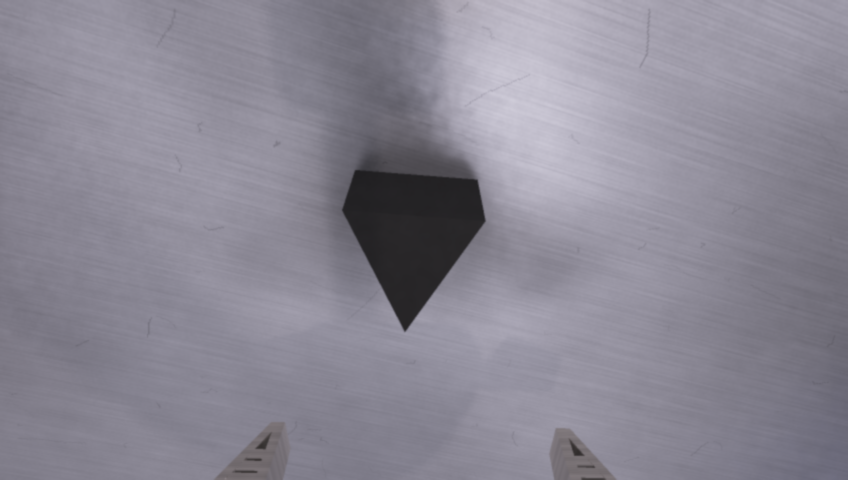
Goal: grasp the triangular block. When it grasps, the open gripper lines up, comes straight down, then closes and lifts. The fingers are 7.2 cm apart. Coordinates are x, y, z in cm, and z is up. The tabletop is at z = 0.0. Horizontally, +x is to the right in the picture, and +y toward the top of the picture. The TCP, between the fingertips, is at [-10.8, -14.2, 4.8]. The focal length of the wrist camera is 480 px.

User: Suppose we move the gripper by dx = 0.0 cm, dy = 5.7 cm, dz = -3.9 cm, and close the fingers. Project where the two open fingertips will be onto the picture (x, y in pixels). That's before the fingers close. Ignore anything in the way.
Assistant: [291, 184] and [549, 189]

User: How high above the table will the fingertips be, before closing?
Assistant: 0.9 cm

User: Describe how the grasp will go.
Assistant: It's held firmly, and lifts cleanly.
